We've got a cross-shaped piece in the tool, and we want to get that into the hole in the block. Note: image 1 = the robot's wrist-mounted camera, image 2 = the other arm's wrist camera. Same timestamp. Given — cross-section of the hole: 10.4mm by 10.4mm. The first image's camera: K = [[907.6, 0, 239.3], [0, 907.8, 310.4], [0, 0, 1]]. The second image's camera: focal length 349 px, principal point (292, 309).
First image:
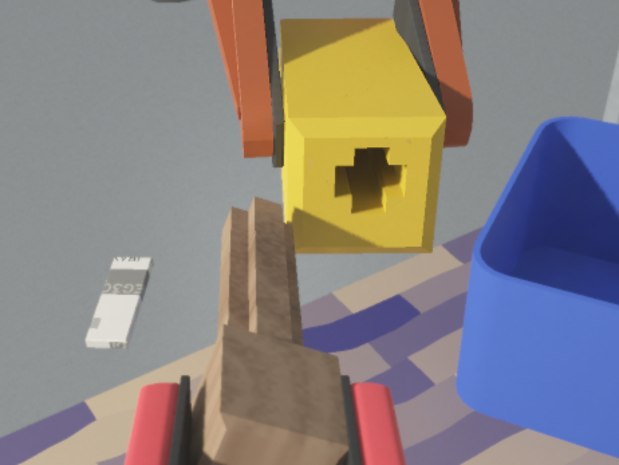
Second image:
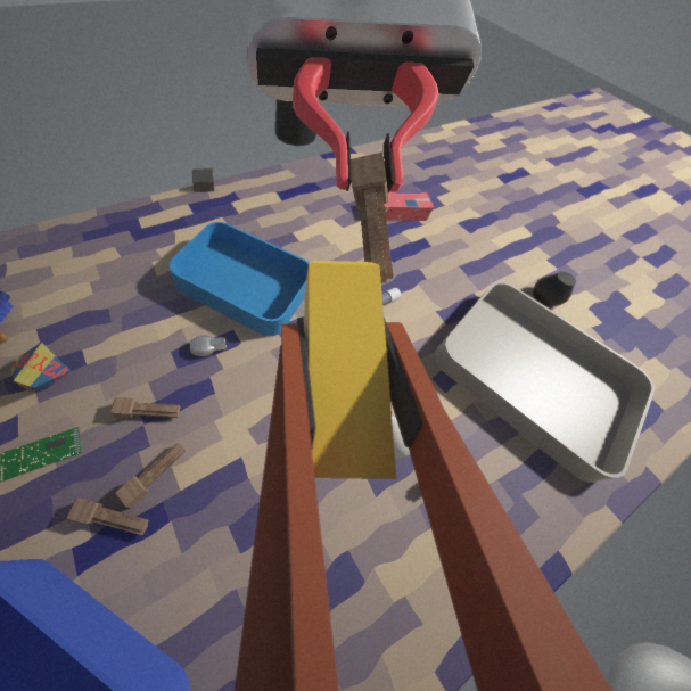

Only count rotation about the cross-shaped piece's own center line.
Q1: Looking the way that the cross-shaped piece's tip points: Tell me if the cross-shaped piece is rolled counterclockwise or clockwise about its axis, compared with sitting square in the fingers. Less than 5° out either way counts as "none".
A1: Clockwise
